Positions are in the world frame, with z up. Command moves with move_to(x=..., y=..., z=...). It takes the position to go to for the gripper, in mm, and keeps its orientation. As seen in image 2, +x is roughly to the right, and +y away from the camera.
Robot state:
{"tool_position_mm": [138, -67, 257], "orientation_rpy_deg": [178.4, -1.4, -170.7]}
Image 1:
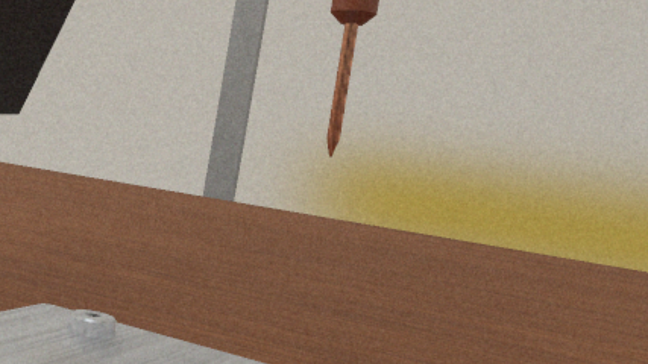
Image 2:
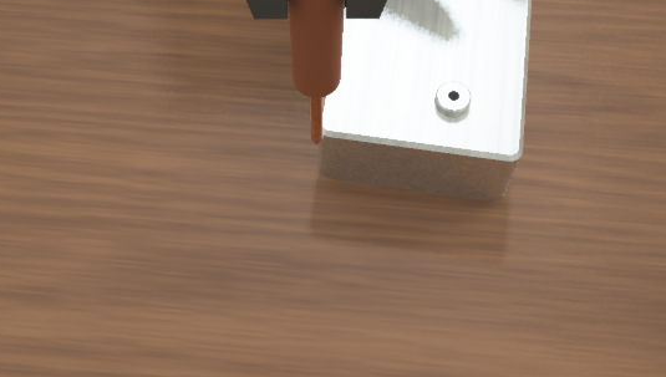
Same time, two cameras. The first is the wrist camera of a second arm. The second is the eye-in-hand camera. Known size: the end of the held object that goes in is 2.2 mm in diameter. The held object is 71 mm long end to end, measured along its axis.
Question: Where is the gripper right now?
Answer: [138, -67, 257]
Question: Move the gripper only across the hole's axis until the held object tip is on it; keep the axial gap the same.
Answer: move_to(x=163, y=-36, z=257)
